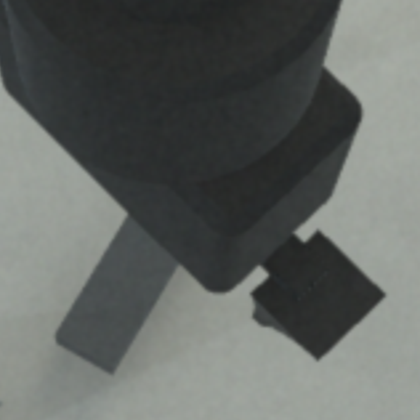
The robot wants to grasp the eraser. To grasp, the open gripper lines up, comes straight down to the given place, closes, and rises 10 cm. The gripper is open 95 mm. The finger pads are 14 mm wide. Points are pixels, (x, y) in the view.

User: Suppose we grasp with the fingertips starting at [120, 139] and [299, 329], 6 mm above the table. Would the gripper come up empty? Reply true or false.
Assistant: true
